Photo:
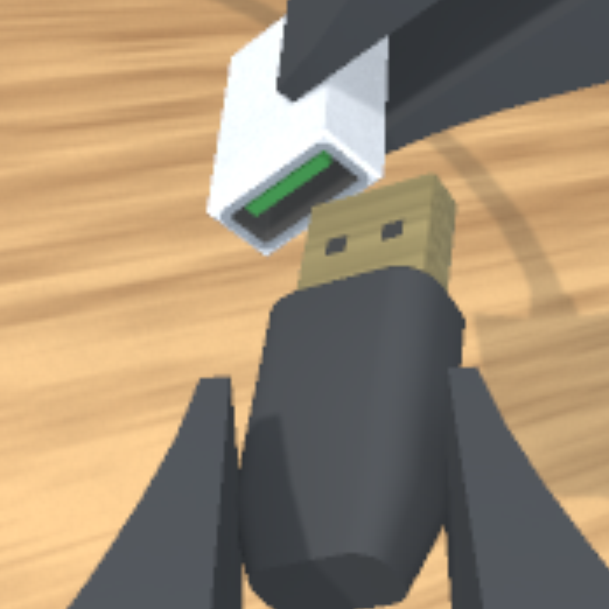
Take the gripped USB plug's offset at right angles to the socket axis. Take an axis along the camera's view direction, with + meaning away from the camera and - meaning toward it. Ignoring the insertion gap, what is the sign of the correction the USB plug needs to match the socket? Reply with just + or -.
+

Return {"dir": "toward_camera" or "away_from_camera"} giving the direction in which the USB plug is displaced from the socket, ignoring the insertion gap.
{"dir": "toward_camera"}

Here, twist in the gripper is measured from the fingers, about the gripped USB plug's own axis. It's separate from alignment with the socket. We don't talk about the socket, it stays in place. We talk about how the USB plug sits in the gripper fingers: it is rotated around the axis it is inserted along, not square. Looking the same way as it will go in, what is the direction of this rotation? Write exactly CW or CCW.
CCW

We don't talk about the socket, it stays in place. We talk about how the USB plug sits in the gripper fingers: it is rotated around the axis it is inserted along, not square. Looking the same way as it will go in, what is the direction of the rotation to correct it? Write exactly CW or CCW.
CW

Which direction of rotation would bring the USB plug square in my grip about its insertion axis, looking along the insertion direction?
Clockwise

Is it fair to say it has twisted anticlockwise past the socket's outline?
No

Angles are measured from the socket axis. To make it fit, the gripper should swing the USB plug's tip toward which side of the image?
Left

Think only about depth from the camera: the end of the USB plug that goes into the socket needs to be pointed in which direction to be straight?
Away from the camera

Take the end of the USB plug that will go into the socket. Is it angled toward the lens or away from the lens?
Toward the lens

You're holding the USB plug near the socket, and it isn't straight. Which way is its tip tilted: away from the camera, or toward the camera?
toward

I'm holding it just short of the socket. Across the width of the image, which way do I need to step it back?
To the left.

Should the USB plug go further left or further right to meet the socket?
left

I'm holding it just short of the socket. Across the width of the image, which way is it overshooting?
To the right.
